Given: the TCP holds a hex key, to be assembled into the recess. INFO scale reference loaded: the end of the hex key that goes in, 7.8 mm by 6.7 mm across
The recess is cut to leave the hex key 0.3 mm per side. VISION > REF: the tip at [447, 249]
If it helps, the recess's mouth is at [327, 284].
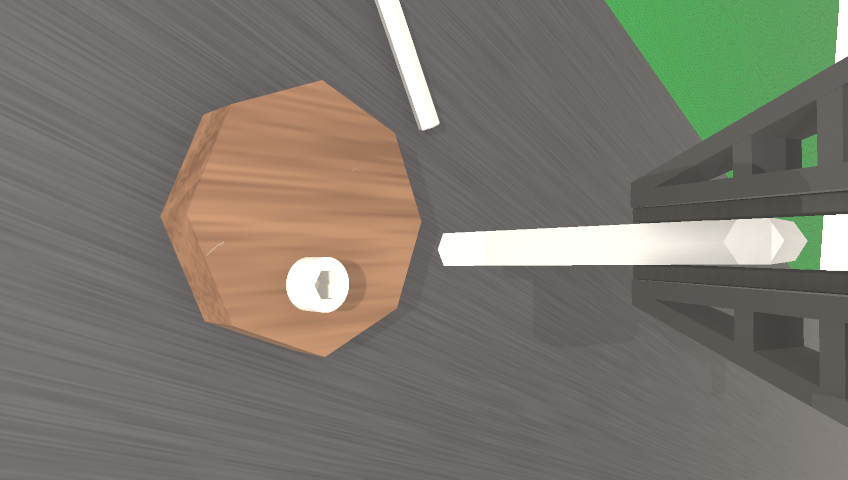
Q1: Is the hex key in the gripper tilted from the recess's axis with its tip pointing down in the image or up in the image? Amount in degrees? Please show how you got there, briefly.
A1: Tip at [447, 249]
50 mm back along its center line: [702, 242]
If it were straight, that would be at [692, 246]
The difference has a component of 5.2 px up in the image
At about 6.51 px/mm, that's 5.2 / 6.51 = 0.8 mm
Its rear end leans asin(0.8 / 50) = 1° that way, so its tip points down in the image
=> 1 deg down
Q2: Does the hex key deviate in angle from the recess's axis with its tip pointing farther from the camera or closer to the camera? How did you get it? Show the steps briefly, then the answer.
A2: If it were straight, the hex key would be seen about 48° from end-on
It's seen about 53° from end-on
Its rear end leans 53 - 48 = 5° farther from the camera, so its tip points closer to the camera
=> closer
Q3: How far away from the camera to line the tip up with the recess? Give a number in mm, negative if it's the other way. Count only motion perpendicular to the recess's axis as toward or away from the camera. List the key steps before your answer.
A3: Tip at [447, 249], recess at [327, 284]
Gap along the axis ≈ 39.8 mm
Pushed straight in, it lands at [332, 250]
Its miss has a component of 4.0 px farther from the camera
Scale that way ≈ 3.19 px/mm
Offset = 4.0 / 3.19 = 1.3 mm
=> -1.3
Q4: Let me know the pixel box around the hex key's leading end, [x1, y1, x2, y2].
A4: [438, 235, 456, 263]
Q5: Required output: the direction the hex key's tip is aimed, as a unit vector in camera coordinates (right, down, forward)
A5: [-0.77, 0.03, 0.63]
